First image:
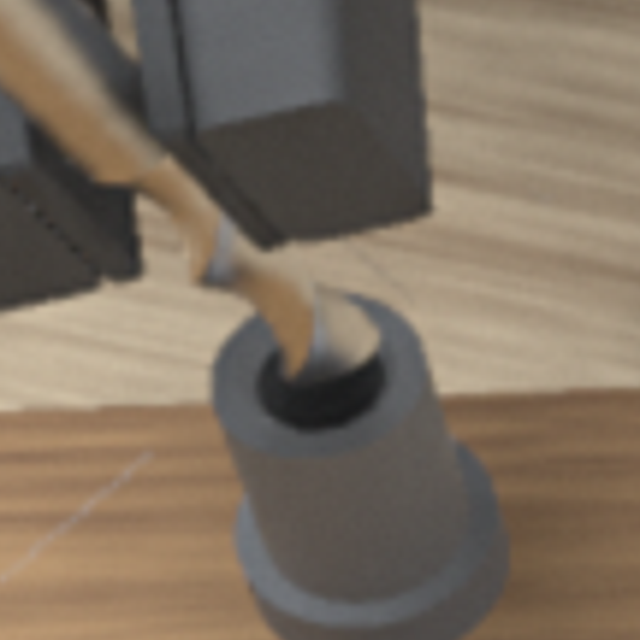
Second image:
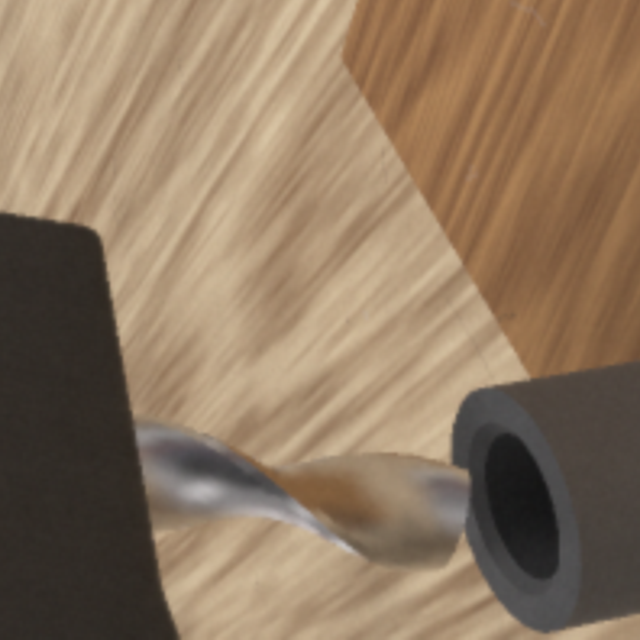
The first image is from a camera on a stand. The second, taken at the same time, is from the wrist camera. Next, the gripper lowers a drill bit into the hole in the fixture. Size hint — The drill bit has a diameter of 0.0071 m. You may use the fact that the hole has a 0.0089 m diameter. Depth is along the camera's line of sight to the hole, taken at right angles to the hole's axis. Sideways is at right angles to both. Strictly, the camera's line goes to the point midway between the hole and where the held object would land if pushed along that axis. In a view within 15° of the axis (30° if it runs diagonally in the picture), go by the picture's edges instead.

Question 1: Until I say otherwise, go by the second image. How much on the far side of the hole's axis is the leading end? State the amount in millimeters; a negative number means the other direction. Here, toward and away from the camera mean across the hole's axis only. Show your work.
The second image: leading end at [452, 519], hole at [511, 508]
The first image: leading end at [332, 355], hole at [318, 374]
Let g be the gap along the axis, d the offset away from the second image's camera, and s the offset downward in the second image
s ≈ 0.0 mm
In the second image it looks 3.7 mm out along the axis: 0.89 g + 0.46 d = 3.7
In the first image it looks 1.0 mm out along the axis: 0.62 g - 0.56 d + 0.55 s = 1.0
Solving: g = 3.2 mm, d = 1.8 mm
So: +1.8
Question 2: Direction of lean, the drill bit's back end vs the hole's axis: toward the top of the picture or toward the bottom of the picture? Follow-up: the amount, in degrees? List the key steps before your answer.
Leading end at [452, 519]
20 mm back along its center line: [147, 474]
If it were straight, that would be at [156, 575]
The difference has a component of 101.3 px toward the top of the picture
At about 17.35 px/mm, that's 101.3 / 17.35 = 5.8 mm
Its back end leans asin(5.8 / 20) = 17° that way, so its leading end points toward the bottom of the picture
So: Up, 17 degrees
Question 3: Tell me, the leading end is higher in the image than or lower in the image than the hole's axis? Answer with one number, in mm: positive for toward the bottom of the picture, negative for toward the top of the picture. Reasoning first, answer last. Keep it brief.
Leading end at [452, 519], hole at [511, 508]
Gap along the axis ≈ 3.2 mm
Pushed straight in, it lands at [498, 510]
Its miss has a component of 0.1 px toward the bottom of the picture
Scale that way ≈ 17.1 px/mm
Offset = 0.1 / 17.1 = 0.0 mm
So: 0.0
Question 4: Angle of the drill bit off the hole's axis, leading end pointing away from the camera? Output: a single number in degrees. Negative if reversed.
0
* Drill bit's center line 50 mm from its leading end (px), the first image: [45, 51]
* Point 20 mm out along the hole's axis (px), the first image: [259, 195]
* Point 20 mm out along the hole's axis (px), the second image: [215, 564]
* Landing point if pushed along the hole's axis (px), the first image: [341, 382]
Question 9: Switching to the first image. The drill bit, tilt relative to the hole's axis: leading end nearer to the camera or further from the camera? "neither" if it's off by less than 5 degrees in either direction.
Further
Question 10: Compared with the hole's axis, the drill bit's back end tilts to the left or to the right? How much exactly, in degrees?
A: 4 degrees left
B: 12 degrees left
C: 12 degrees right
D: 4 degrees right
B
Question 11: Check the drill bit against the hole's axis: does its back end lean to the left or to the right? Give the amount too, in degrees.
Left, 12 degrees
